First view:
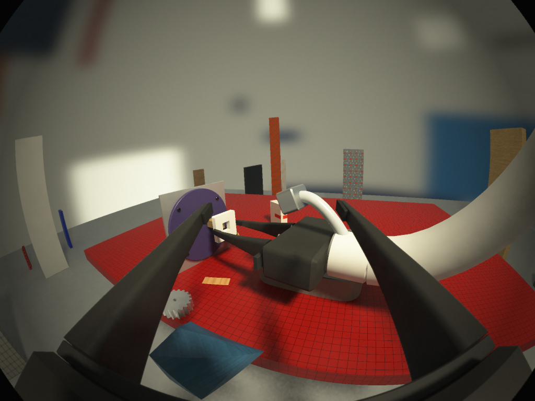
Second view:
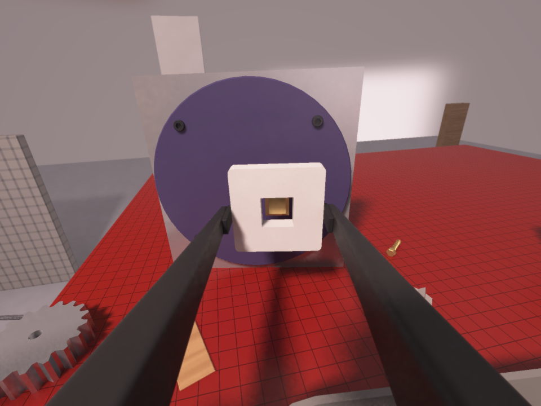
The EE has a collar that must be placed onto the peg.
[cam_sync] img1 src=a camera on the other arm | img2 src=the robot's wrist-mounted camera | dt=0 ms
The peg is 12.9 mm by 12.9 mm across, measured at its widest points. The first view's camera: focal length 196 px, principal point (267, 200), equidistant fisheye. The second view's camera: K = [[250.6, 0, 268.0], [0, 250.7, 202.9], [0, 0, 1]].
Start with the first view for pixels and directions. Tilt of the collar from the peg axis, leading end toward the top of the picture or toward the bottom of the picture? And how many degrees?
0°

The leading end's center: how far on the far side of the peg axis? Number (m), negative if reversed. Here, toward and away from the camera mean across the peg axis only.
-0.001

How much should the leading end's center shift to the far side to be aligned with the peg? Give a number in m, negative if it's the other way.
0.001

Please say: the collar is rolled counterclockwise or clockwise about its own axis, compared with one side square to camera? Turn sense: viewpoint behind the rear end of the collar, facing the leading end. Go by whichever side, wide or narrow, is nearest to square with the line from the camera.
counterclockwise

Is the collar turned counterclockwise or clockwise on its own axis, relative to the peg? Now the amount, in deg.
0°
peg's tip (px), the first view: (222, 225)
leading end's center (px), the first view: (223, 225)
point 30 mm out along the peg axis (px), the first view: (235, 229)
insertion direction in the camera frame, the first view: [-0.82, -0.11, 0.56]
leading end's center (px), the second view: (277, 205)
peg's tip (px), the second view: (277, 206)
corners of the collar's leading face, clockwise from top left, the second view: (229, 164), (323, 162), (318, 242), (237, 243)
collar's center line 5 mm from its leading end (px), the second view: (277, 210)
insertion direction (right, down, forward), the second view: [0.03, -0.40, 0.91]
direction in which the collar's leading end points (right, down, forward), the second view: [0.02, -0.40, 0.91]
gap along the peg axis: 0.002 m
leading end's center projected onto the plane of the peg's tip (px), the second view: (277, 204)
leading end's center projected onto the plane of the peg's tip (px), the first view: (222, 225)
